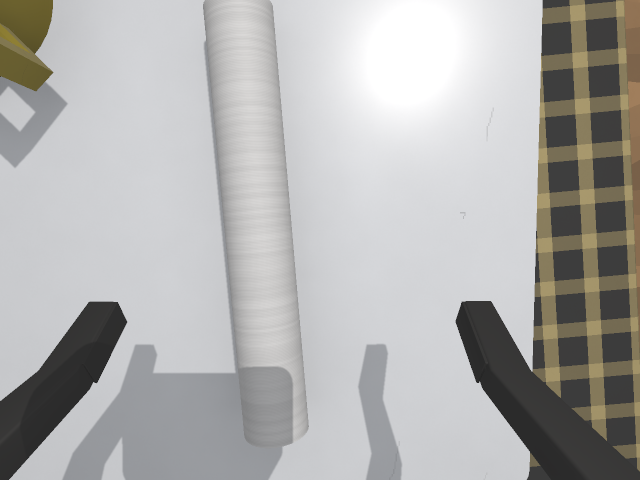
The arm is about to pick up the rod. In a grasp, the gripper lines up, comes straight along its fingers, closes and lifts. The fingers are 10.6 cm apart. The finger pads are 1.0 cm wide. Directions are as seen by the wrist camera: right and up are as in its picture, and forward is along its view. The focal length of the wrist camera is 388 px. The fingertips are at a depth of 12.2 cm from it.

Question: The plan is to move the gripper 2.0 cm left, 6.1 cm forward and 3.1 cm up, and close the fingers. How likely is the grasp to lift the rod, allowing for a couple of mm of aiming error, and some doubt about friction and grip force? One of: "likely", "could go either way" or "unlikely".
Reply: likely
